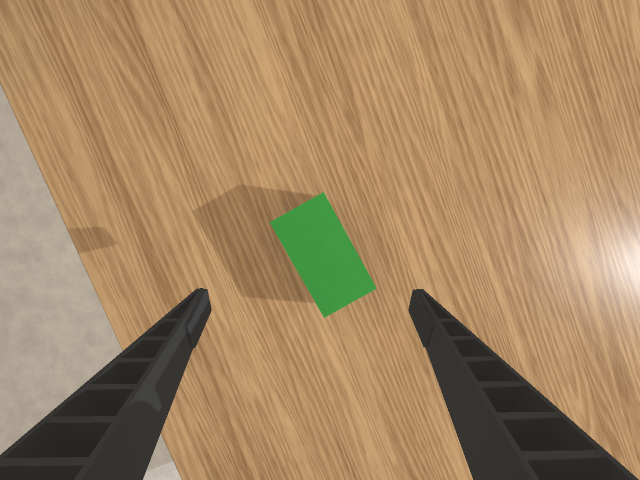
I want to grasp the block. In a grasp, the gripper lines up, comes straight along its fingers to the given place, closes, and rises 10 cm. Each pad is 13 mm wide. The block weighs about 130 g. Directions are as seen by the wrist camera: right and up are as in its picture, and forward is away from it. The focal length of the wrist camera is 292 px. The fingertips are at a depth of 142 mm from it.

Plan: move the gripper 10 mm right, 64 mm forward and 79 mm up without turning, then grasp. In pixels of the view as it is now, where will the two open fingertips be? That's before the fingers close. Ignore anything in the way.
(258, 167) and (395, 169)

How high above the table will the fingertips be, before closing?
46 mm

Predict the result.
The fingers miss it, and close on air.

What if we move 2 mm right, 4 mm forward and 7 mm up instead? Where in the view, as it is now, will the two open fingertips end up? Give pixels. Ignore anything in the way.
(217, 283) and (411, 284)

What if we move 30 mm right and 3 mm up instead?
(271, 292) and (470, 292)

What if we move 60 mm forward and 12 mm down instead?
(243, 299) and (383, 299)

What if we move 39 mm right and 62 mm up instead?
(291, 169) and (489, 172)
